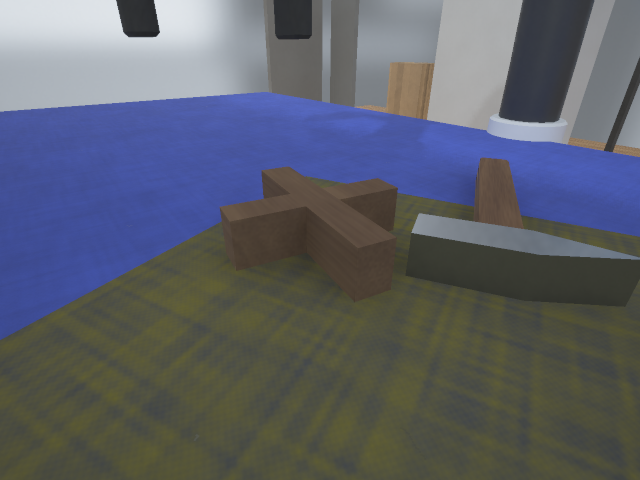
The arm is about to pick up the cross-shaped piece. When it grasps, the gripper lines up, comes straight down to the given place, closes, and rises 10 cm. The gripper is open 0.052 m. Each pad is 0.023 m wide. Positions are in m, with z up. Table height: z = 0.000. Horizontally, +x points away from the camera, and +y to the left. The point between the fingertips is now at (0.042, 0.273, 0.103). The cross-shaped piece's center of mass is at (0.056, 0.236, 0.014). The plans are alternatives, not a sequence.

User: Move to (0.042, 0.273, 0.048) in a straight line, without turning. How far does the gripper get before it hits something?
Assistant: All the way

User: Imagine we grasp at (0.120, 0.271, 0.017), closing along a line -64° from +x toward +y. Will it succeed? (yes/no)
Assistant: no

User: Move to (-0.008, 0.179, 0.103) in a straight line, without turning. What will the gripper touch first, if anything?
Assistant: Nothing

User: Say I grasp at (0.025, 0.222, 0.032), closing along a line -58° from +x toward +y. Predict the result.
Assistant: The fingers miss it, and close on air.

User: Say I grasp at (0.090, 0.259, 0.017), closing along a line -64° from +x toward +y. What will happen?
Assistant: It's held firmly, and lifts cleanly.

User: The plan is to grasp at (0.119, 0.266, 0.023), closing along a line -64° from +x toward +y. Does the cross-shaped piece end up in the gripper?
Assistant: No

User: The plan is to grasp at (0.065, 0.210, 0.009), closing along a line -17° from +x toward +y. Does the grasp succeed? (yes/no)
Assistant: no

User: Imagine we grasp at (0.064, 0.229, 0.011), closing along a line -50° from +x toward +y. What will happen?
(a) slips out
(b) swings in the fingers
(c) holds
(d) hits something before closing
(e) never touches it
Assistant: d

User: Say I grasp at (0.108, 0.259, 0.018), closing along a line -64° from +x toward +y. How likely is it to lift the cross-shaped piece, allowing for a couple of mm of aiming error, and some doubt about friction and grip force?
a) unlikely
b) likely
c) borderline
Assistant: b
